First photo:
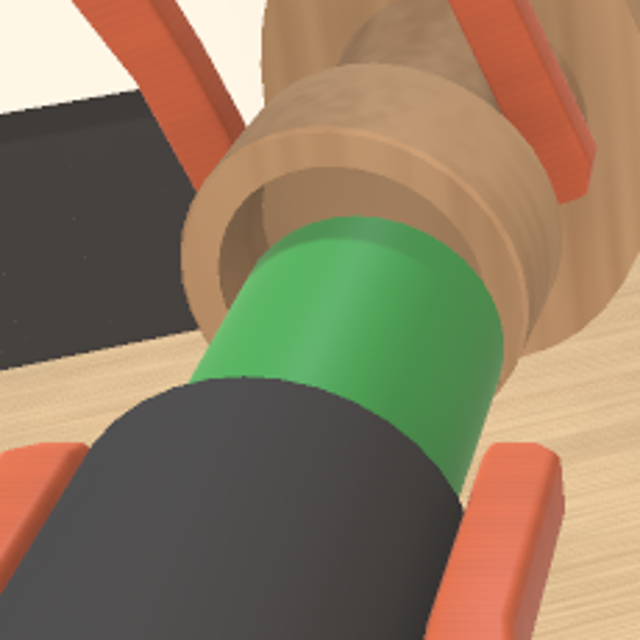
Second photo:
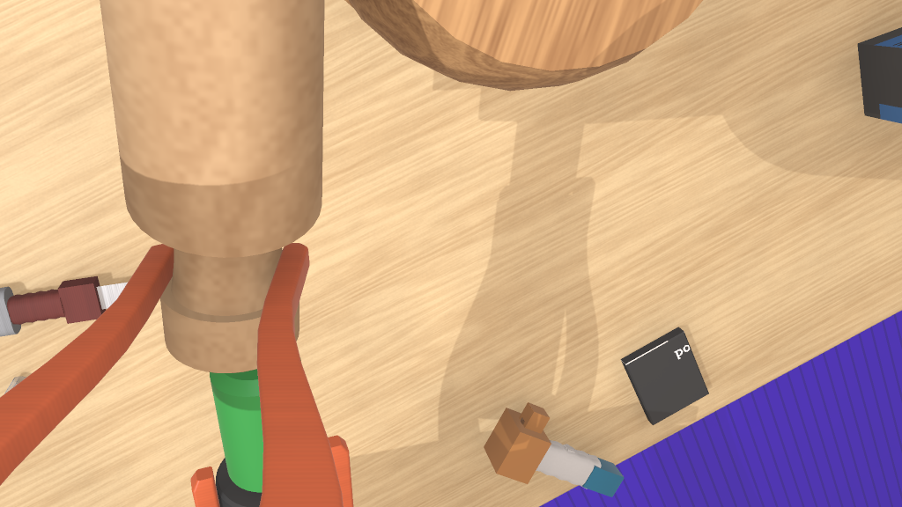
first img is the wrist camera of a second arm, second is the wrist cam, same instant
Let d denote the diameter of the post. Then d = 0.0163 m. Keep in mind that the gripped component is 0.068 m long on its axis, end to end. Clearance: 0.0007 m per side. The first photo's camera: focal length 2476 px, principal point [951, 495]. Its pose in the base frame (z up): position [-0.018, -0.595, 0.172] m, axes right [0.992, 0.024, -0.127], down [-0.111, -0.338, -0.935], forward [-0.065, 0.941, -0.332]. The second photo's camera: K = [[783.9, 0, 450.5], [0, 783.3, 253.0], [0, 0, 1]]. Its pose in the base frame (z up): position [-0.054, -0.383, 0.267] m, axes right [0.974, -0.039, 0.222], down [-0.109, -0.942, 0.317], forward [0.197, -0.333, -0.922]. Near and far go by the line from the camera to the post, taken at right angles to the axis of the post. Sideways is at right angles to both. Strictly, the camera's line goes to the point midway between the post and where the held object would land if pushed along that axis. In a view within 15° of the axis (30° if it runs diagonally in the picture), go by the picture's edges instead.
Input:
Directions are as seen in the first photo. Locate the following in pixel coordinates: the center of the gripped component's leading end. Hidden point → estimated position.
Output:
[353, 291]
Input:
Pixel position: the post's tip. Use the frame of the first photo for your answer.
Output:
[378, 322]
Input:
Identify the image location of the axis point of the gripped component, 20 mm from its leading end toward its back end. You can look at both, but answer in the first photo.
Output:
[433, 161]
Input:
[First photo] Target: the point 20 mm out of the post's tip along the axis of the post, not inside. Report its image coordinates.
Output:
[435, 194]
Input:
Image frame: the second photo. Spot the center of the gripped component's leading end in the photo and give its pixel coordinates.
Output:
[233, 333]
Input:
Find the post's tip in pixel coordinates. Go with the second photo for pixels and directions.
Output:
[254, 358]
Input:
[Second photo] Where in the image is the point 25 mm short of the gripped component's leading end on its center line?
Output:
[226, 207]
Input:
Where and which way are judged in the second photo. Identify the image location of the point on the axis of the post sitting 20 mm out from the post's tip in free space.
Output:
[240, 263]
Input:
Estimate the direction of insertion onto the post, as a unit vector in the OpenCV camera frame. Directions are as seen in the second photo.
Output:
[0.00, 0.87, 0.50]
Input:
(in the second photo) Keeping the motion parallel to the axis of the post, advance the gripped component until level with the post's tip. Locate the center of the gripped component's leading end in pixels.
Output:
[237, 359]
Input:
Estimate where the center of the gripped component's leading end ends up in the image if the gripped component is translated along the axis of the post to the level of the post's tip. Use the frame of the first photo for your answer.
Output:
[333, 332]
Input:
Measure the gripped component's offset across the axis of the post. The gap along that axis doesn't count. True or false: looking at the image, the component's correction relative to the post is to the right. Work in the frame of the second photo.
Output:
True
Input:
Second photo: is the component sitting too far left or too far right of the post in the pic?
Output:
too far left
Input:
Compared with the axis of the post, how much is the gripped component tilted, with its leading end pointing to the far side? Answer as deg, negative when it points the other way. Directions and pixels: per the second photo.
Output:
2
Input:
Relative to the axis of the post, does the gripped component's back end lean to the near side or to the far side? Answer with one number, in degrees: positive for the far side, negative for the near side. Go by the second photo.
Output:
-2
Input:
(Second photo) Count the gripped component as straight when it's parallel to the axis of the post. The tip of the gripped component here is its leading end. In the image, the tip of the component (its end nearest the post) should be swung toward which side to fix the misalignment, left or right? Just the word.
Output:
right
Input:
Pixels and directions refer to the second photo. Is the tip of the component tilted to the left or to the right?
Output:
The tip is tilted to the left.
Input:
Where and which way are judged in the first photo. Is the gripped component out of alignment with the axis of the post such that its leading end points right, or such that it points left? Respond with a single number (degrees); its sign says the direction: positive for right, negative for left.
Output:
-3
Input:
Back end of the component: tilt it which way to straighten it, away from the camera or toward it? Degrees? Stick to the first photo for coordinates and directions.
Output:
Away from the camera, 4°
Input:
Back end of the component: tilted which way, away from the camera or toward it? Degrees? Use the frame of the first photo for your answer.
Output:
Toward the camera, 4°
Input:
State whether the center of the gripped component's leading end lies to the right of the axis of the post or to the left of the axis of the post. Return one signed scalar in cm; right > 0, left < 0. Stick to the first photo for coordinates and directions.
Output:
-0.2
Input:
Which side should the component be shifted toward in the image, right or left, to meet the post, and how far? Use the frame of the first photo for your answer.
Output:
Right, 2 mm
